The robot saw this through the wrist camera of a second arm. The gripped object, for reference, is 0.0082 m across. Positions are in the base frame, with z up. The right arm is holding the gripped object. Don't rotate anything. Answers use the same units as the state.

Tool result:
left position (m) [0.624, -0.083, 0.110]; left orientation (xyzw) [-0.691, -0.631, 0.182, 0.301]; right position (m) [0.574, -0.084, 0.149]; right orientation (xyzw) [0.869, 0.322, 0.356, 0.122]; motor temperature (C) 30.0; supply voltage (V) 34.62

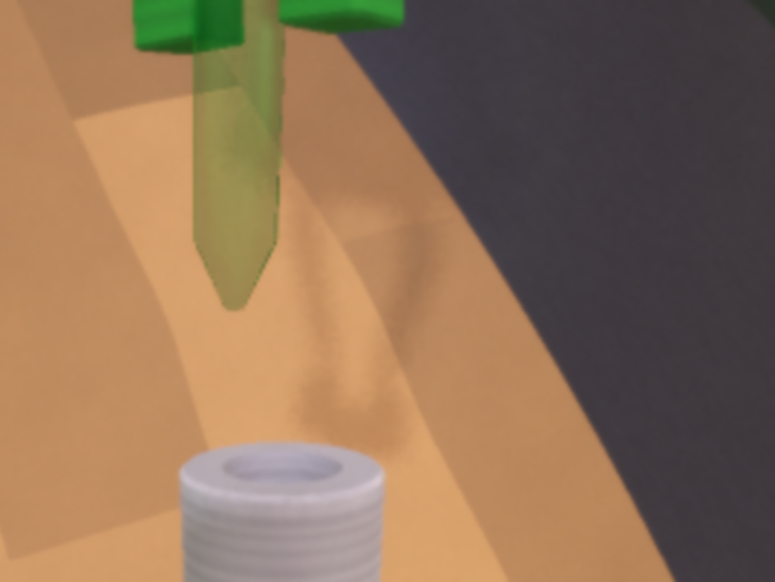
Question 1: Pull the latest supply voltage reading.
34.62 V
